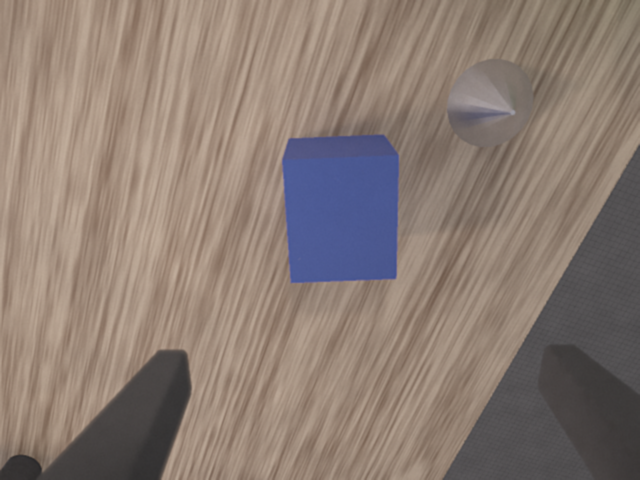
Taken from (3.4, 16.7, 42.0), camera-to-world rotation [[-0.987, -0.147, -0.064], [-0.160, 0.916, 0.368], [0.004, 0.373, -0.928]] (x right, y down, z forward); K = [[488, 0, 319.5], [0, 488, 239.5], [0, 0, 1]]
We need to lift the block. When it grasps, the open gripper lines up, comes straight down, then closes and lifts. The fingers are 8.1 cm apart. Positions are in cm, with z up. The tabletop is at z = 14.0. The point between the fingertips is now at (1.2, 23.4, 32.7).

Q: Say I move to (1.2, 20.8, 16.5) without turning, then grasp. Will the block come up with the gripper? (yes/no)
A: no

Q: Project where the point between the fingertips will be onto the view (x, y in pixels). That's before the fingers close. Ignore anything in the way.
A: (346, 133)

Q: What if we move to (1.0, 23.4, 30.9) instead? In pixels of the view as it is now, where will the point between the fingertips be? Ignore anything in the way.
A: (368, 329)

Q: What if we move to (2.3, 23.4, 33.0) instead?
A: (316, 370)

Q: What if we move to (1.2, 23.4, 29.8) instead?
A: (356, 305)

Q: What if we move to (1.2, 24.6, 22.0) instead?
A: (338, 241)
